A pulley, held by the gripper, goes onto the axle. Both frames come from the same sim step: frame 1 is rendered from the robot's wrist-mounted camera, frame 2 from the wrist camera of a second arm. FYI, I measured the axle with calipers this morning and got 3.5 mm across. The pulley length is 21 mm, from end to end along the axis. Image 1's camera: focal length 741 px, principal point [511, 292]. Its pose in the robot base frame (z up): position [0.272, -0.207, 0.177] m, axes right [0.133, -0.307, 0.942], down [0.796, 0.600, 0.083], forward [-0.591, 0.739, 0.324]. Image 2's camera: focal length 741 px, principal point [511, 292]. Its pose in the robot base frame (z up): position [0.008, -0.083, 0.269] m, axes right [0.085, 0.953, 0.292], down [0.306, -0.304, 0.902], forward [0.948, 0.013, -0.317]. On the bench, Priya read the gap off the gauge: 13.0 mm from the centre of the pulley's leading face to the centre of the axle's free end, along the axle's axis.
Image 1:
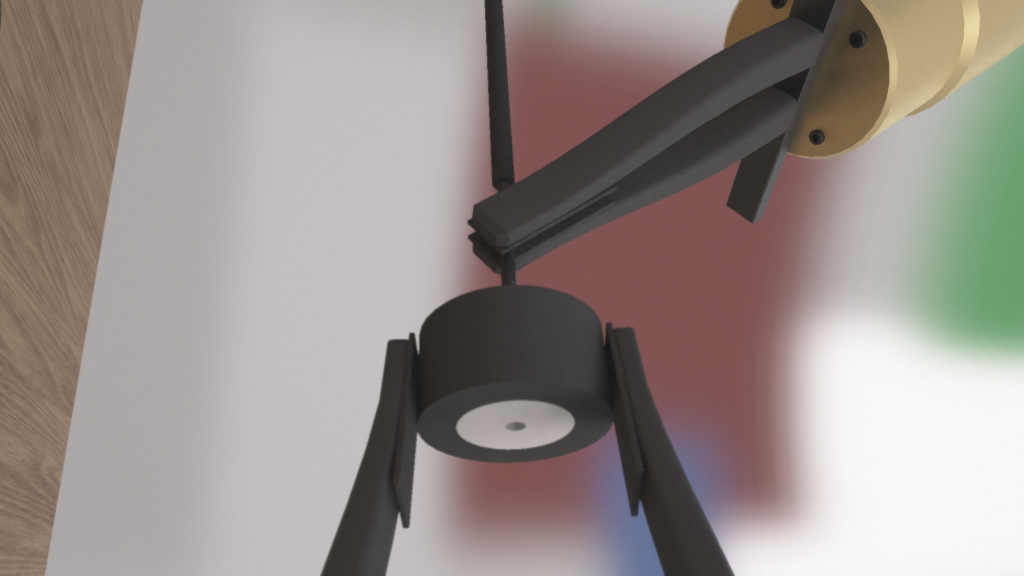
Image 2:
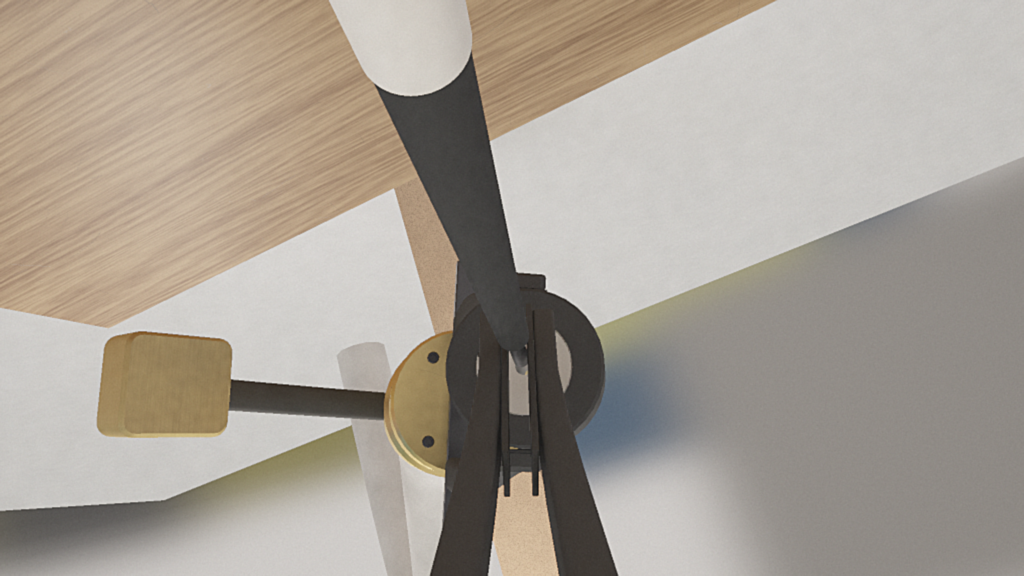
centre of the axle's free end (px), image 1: [509, 287]
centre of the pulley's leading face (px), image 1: [510, 334]
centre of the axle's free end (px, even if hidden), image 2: [521, 359]
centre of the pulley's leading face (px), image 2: [523, 366]
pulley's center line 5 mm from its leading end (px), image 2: [525, 368]
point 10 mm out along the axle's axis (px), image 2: [523, 365]
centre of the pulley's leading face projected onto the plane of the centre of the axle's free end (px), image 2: [521, 359]
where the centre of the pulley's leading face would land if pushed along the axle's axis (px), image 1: [508, 287]
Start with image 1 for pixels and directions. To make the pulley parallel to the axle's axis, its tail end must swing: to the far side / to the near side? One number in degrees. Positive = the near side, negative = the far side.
4
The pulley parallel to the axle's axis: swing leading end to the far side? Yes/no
yes
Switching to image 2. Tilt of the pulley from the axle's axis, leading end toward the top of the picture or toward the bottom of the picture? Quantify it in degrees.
0°
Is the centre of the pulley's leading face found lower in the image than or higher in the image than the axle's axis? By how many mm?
0.2 mm higher
